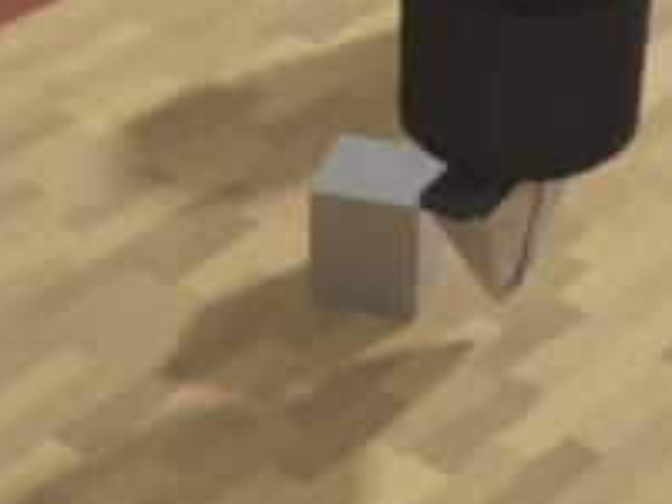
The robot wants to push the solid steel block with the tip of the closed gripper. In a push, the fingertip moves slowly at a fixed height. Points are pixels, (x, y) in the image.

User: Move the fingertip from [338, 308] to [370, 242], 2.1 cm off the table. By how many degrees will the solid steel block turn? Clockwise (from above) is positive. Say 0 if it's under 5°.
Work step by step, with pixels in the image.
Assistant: In the image, it goes mostly up.
The center of mass is at [377, 227].
The push's line passes through the center of mass.
Pushing up, through the center of mass, slides it with almost no turn.
Answer: 0
